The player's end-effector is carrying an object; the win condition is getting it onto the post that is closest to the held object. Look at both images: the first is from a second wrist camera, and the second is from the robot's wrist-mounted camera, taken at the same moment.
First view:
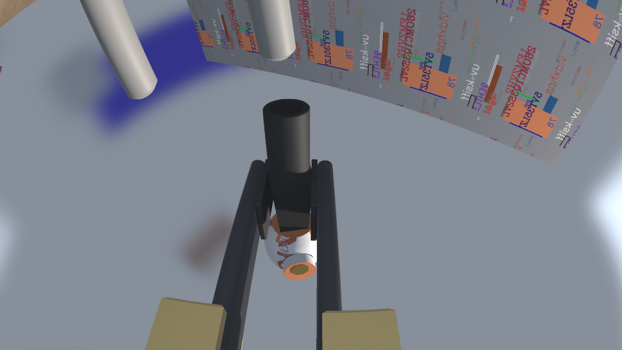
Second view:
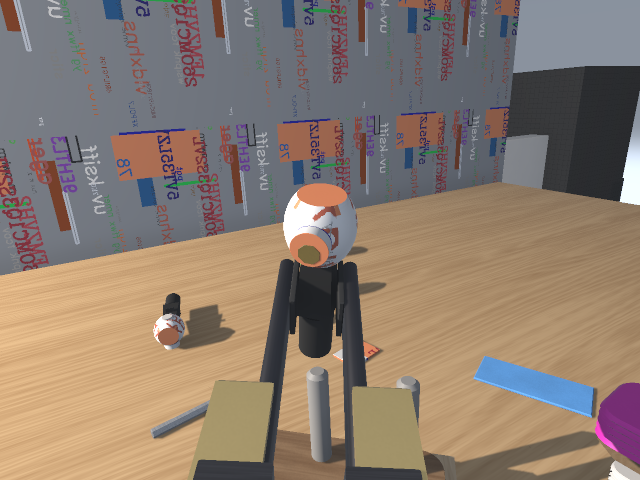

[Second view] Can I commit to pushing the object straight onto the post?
Not yet. Swing the object's back end 4.0° to the left and 15.3° away from the viewer, pivoting on its leading end. Move the object 3 mm away from the viewer. Then slide it straight on.
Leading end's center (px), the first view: (286, 107)
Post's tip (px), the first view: (278, 55)
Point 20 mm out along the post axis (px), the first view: (288, 110)
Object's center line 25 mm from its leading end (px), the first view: (289, 173)
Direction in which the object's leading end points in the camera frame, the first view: [0.00, -0.79, -0.61]
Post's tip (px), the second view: (317, 370)
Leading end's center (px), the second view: (315, 345)
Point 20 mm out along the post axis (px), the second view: (314, 332)
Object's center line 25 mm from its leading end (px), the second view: (317, 303)
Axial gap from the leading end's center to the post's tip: 16 mm
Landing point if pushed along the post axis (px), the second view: (316, 375)
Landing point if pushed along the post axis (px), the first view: (277, 61)
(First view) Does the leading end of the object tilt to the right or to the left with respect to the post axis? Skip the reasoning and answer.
Right
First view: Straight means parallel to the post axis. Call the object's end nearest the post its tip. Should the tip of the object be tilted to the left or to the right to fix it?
The tip should be tilted to the left.
